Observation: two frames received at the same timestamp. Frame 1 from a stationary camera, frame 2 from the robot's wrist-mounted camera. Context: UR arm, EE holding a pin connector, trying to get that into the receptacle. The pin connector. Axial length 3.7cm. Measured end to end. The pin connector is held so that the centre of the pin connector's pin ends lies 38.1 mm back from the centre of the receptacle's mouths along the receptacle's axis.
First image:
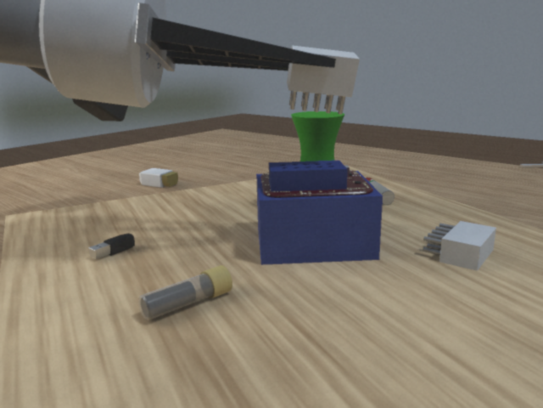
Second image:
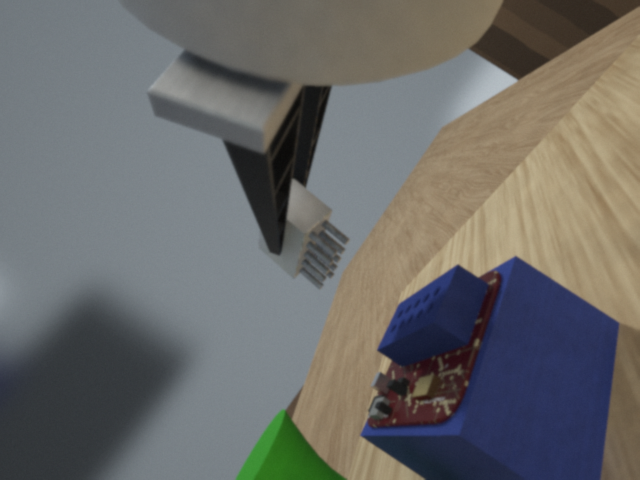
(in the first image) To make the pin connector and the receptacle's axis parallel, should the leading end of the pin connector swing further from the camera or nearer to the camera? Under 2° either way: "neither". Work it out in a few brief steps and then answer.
If it were straight, the pin connector would be seen about 84° from end-on
It's seen about 73° from end-on
Its tail end leans 84 - 73 = 11° nearer to the camera, so its leading end points further from the camera
Final answer: nearer
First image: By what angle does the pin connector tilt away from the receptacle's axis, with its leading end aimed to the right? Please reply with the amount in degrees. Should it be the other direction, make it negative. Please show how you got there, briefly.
Leading end at [315, 109]
30 mm back along its center line: [323, 63]
If it were straight, that would be at [315, 62]
The difference has a component of 7.2 px to the right
At about 1.57 px/mm, that's 7.2 / 1.57 = 4.6 mm
Its tail end leans asin(4.6 / 30) = 9° that way, so its leading end points to the left
Final answer: -9
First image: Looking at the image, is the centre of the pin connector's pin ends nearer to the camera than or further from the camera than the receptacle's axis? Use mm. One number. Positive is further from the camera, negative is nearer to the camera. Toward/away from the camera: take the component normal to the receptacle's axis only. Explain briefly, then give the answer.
The first image: leading end at [315, 109], receptacle at [306, 165]
The second image: leading end at [333, 266], receptacle at [413, 311]
Let g be the gap along the axis, d the offset away from the first image's camera, and s the offset to the right in the first image
s ≈ 5.8 mm
In the first image it looks 37.2 mm out along the axis: 0.97 g + 0.23 d = 37.2
In the second image it looks 2.7 mm across the axis (down is positive): 0.93 d + 0.37 s = 2.7
Solving: g = 38.2 mm, d = 0.6 mm
Final answer: 0.6
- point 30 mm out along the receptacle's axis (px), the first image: [306, 121]
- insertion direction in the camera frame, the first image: [0.02, 0.95, 0.30]
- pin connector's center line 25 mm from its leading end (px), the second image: [292, 230]
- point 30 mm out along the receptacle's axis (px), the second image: [353, 271]
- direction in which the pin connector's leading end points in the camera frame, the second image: [0.74, 0.63, -0.24]
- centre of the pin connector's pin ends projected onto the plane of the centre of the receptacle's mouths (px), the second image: [407, 314]
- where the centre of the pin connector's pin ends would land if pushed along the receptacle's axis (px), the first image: [315, 165]
